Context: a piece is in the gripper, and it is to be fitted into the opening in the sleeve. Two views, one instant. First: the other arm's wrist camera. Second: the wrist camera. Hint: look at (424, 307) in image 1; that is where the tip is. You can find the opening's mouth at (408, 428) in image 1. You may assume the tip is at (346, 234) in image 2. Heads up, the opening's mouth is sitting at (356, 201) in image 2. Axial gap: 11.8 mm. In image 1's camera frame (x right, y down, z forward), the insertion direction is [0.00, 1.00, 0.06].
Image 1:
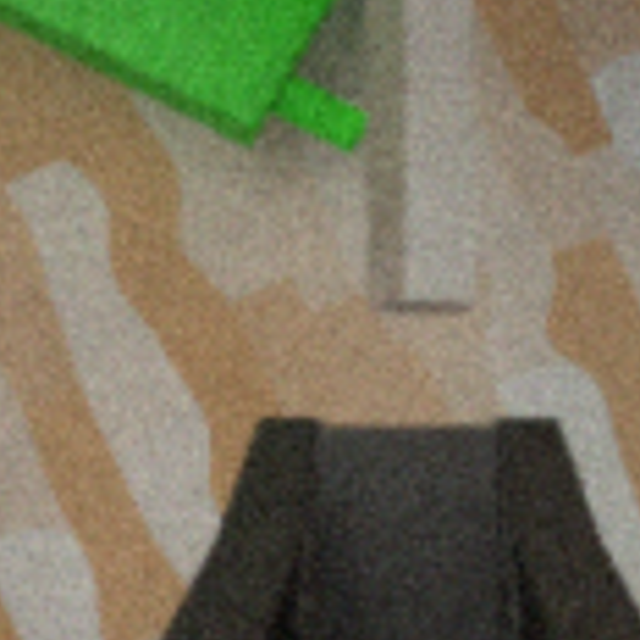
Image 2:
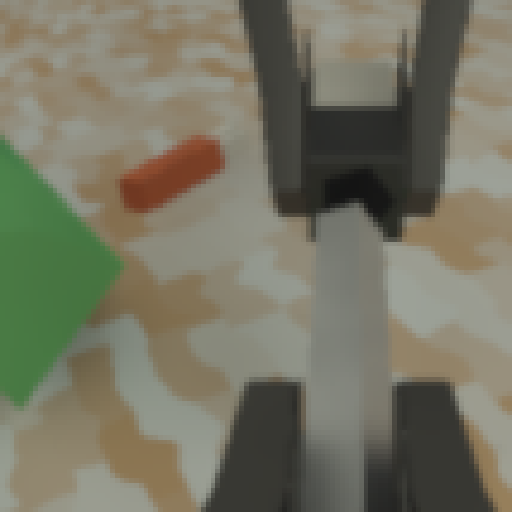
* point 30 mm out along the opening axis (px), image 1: (408, 125)
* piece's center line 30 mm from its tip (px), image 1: (424, 17)
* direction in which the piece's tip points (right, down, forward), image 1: [0.00, 1.00, 0.06]
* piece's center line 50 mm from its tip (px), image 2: (346, 420)
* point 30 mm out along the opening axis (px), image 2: (357, 287)
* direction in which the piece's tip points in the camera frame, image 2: [0.01, -0.65, 0.76]
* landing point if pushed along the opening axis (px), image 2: (346, 203)
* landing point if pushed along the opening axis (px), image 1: (424, 429)
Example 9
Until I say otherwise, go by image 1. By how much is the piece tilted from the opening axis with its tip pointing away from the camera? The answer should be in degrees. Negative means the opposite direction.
0
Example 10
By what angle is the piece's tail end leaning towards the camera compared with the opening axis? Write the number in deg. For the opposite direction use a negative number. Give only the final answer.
0
